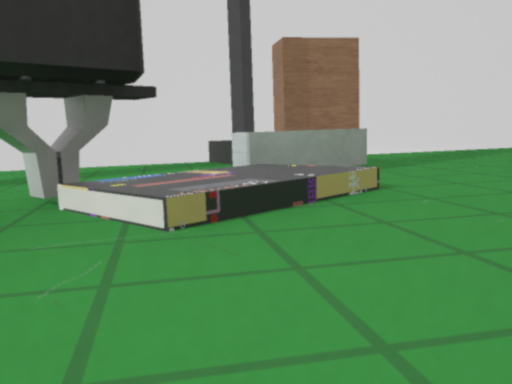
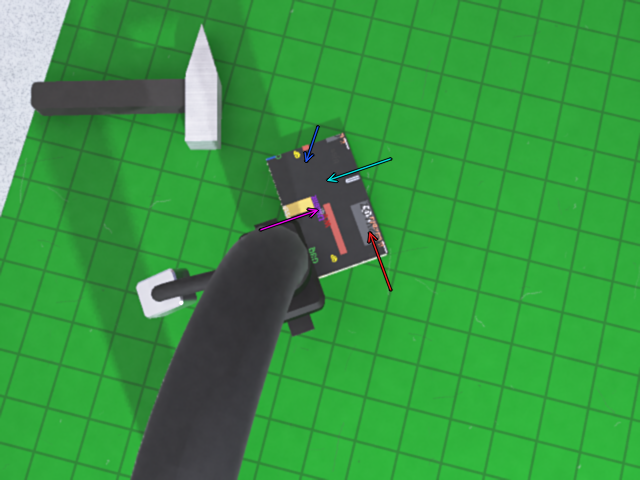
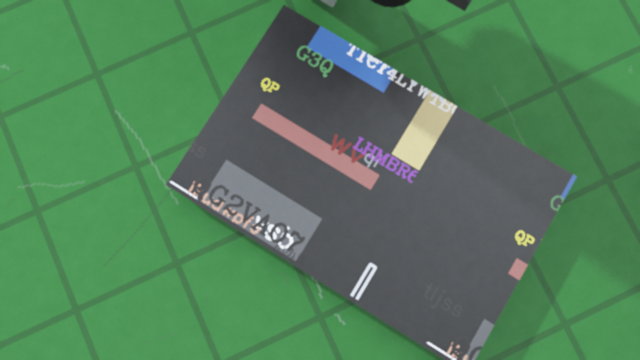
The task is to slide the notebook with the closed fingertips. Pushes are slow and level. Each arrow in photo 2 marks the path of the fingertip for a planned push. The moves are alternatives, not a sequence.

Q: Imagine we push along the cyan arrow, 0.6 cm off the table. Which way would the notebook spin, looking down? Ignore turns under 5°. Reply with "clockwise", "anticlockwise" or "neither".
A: anticlockwise

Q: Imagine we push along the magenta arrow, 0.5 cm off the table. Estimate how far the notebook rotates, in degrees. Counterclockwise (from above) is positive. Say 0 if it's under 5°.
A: 0

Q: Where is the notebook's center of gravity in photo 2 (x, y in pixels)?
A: (326, 206)
